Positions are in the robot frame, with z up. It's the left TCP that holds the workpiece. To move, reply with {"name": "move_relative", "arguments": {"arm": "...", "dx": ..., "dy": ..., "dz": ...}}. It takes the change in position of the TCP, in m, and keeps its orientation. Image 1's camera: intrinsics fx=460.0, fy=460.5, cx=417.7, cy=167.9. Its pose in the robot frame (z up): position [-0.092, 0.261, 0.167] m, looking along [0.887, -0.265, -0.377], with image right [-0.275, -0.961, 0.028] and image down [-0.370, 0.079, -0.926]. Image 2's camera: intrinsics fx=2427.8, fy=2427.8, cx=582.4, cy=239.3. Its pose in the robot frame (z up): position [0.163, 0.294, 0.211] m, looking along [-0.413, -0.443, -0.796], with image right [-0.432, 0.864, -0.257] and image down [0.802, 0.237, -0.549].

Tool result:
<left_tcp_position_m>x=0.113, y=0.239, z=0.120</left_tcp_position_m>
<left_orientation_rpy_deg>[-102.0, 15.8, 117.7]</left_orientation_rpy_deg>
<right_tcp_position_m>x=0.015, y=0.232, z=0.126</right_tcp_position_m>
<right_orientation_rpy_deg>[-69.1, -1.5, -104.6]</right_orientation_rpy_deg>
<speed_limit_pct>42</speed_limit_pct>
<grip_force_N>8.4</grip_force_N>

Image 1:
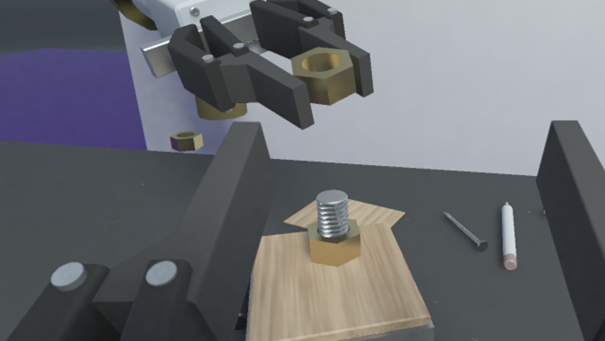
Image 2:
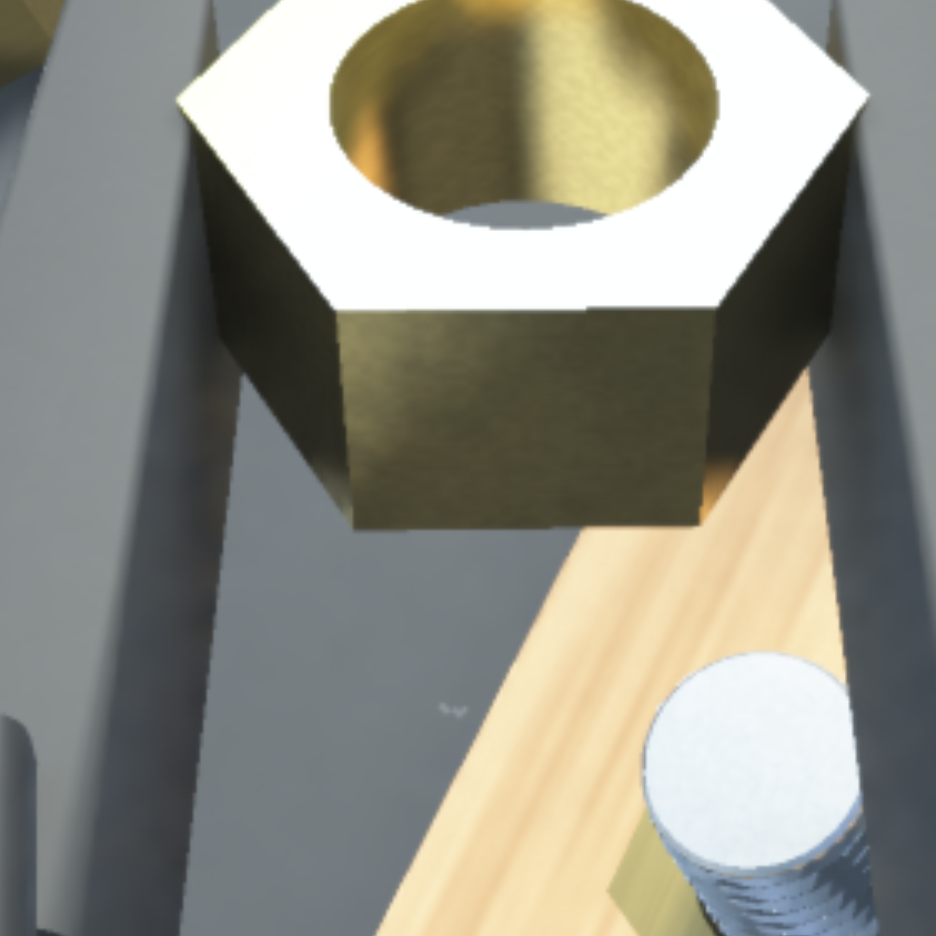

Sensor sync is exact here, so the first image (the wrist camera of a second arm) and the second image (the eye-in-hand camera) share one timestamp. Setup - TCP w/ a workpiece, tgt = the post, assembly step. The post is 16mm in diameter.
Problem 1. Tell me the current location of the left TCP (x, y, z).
x=0.113, y=0.239, z=0.120
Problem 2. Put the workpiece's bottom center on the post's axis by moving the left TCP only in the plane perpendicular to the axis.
{"name": "move_relative", "arguments": {"arm": "left", "dx": 0.000, "dy": 0.000, "dz": 0.000}}
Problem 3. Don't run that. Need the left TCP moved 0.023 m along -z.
{"name": "move_relative", "arguments": {"arm": "left", "dx": 0.000, "dy": 0.000, "dz": -0.023}}
